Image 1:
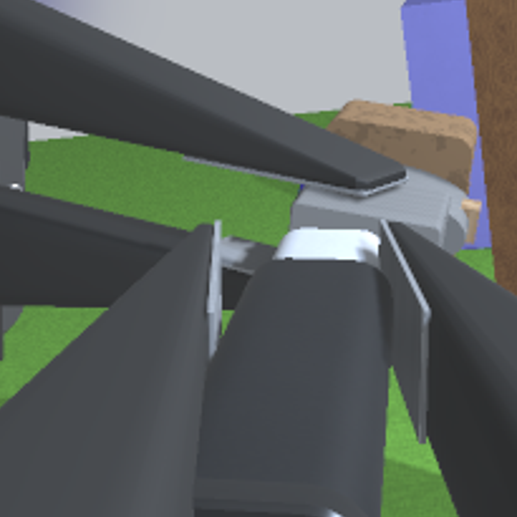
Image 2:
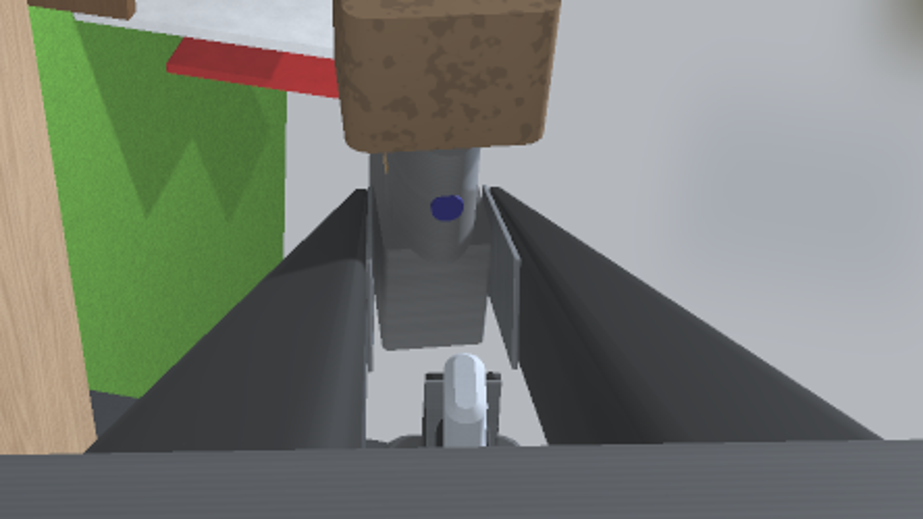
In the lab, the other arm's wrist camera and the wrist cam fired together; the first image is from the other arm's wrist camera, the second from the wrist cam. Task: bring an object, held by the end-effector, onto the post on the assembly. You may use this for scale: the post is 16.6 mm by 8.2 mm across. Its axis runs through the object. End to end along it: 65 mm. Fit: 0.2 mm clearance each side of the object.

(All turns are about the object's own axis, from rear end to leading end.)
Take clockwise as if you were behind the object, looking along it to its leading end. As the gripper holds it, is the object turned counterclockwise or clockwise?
Counterclockwise
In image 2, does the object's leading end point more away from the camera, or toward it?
Away
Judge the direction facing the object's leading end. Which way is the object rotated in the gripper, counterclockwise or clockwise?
Clockwise
